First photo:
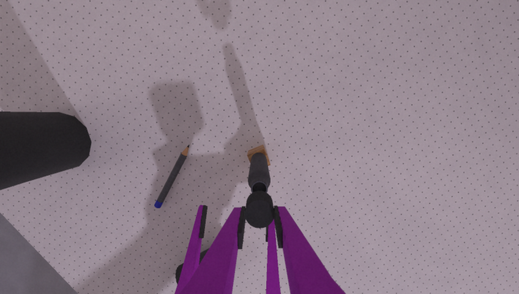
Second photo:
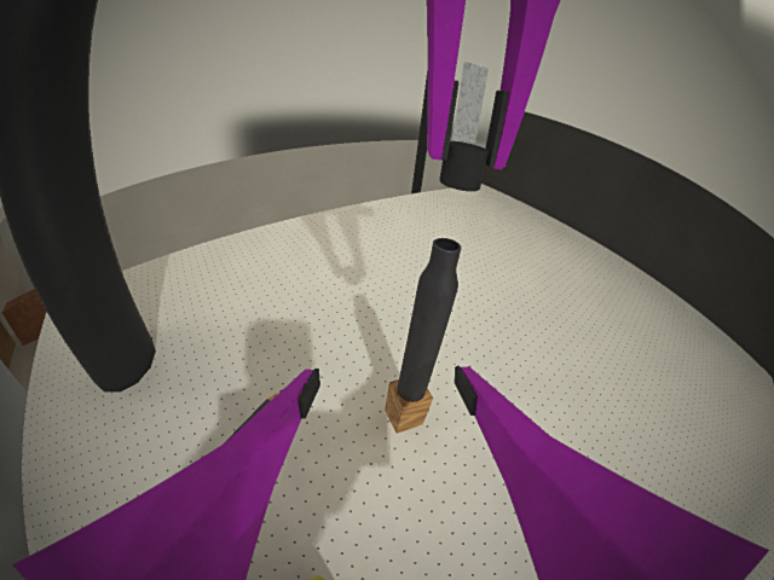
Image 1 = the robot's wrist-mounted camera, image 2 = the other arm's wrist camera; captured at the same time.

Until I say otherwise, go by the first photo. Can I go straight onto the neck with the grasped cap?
Yes. It's lined up and straight, so push it straight on.
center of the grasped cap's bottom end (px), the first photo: [259, 203]
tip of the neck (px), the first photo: [259, 189]
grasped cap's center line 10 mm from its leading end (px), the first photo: [259, 210]
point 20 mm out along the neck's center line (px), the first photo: [259, 199]
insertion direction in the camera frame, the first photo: [-0.01, -0.14, 0.99]
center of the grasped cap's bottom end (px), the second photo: [459, 184]
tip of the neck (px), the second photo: [447, 244]
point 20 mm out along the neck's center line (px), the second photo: [456, 200]
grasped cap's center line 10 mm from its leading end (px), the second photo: [464, 159]
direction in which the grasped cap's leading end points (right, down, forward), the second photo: [-0.09, 0.79, 0.60]
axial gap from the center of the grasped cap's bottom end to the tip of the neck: 26.9 mm
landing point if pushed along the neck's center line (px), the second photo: [447, 244]
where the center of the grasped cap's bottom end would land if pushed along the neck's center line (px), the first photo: [259, 189]
